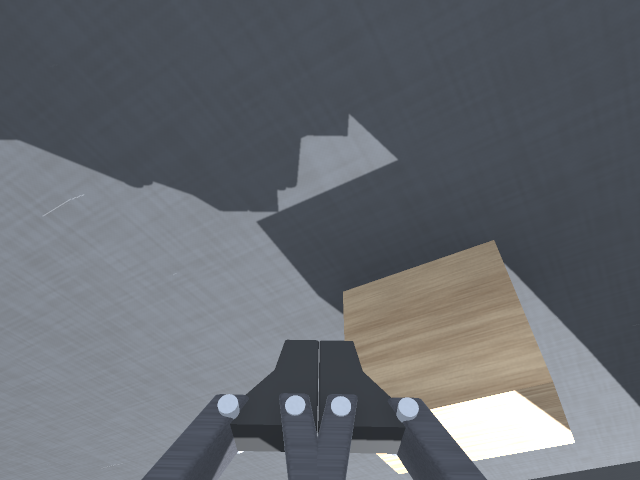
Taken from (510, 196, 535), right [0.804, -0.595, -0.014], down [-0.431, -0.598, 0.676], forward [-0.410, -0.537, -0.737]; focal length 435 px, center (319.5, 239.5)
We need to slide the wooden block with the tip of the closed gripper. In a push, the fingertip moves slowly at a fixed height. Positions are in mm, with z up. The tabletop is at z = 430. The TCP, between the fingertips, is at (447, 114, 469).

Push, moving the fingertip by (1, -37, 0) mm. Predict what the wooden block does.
It slides, and turns counterclockwise by about 40° (seen from above).
